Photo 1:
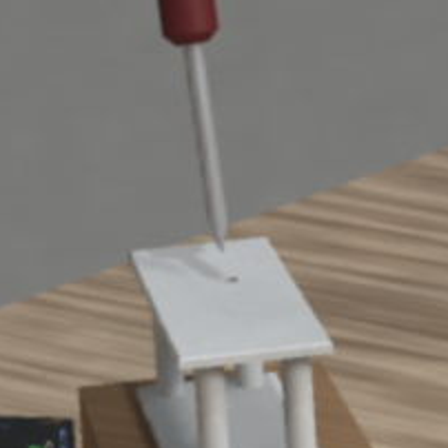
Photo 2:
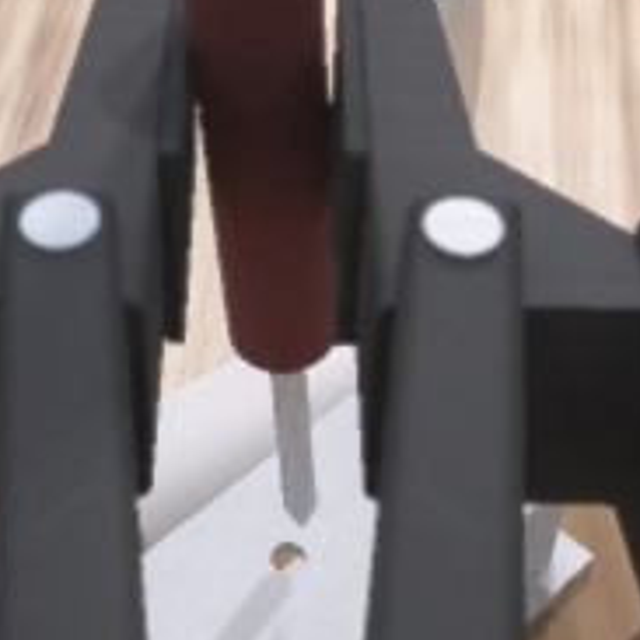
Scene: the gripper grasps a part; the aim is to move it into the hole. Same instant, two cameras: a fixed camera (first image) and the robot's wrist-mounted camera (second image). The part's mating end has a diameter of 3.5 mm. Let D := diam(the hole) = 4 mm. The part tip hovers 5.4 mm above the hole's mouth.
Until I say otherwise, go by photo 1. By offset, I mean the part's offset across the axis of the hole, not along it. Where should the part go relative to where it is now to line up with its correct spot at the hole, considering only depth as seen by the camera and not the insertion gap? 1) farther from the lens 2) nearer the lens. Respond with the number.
1
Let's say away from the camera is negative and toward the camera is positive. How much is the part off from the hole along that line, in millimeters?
+1.2 mm
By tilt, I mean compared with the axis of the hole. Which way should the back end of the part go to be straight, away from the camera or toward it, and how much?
Toward the camera, 10 degrees.
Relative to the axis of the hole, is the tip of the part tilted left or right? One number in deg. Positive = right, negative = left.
4
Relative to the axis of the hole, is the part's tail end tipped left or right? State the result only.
Left
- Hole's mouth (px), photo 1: [226, 280]
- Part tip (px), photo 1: [221, 252]
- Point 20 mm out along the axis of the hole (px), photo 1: [219, 168]
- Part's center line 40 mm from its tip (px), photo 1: [189, 23]
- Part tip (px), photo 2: [302, 525]
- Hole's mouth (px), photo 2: [288, 557]
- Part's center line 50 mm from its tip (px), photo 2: [276, 249]
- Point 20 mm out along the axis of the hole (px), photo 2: [296, 439]
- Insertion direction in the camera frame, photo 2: [-0.03, 0.80, 0.61]
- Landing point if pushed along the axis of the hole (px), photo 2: [300, 555]
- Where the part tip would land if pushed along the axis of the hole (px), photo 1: [223, 282]
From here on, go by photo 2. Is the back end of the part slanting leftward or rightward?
It slants leftward.
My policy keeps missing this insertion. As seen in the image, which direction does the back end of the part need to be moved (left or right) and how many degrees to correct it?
Right, 4 degrees
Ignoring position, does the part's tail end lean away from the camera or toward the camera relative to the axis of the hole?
Toward
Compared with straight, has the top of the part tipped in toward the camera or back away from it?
It has tipped 9 degrees in toward the camera.
